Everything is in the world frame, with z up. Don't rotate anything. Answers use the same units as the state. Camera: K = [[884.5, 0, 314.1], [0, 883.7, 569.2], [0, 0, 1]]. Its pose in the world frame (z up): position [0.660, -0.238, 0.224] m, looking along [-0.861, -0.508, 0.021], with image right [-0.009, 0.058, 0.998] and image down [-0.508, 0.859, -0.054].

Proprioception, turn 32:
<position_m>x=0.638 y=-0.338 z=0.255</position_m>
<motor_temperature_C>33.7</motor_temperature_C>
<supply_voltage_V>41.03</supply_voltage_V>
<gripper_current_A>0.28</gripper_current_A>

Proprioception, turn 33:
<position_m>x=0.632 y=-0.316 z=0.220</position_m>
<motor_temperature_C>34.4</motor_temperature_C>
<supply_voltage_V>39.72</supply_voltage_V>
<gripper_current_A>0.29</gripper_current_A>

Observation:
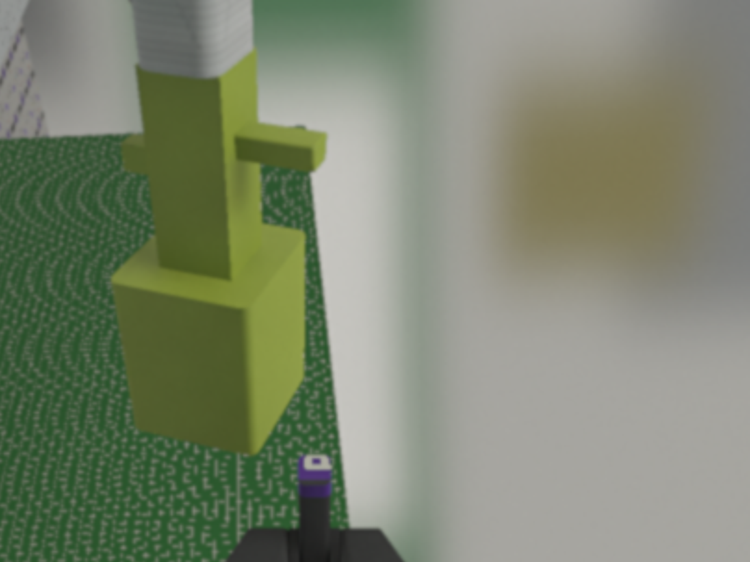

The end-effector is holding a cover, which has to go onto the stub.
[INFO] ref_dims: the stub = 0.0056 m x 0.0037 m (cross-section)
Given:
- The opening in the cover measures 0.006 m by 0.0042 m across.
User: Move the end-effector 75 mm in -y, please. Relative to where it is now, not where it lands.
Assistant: x=0.000 y=-0.075 z=0.000
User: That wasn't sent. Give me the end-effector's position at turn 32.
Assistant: x=0.638 y=-0.338 z=0.255
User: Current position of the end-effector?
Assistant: x=0.632 y=-0.316 z=0.220
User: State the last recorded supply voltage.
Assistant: 39.72 V
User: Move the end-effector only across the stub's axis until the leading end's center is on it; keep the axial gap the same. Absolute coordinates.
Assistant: x=0.633 y=-0.312 z=0.230
